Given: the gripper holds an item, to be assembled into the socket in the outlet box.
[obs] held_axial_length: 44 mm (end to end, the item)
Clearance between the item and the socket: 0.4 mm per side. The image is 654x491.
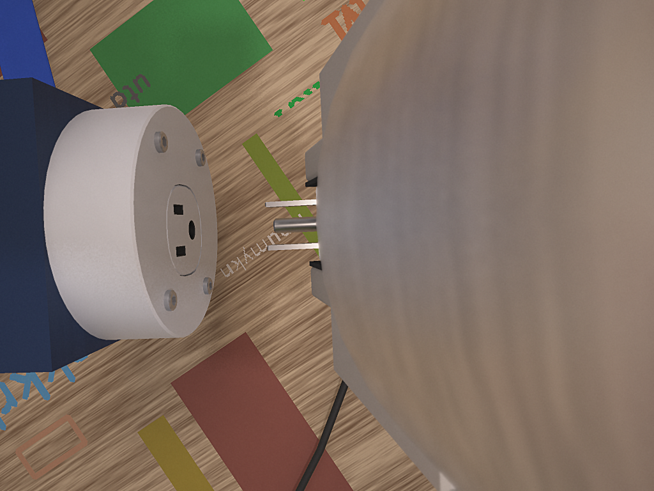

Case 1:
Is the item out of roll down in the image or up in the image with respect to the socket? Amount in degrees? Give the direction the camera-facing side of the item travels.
0 deg
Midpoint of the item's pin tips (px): (271, 226)
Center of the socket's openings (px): (185, 230)
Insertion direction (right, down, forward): [-0.99, 0.05, 0.09]
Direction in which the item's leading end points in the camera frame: [-0.99, 0.05, 0.09]
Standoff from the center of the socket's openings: 28 mm
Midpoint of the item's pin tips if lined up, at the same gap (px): (271, 225)
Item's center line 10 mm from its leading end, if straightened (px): (303, 224)
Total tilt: 0 deg
